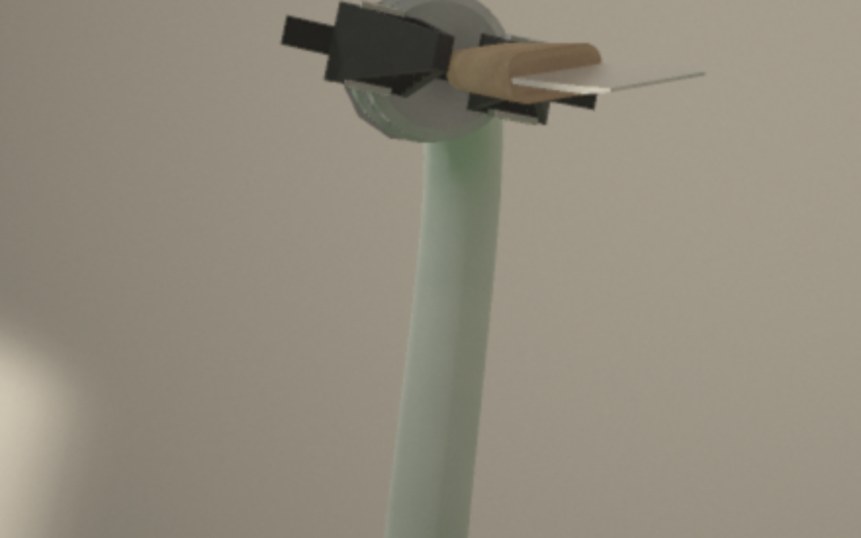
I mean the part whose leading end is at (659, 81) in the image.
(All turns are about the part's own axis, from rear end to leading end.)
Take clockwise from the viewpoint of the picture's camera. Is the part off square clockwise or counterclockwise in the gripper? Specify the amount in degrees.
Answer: 19.8 degrees counterclockwise
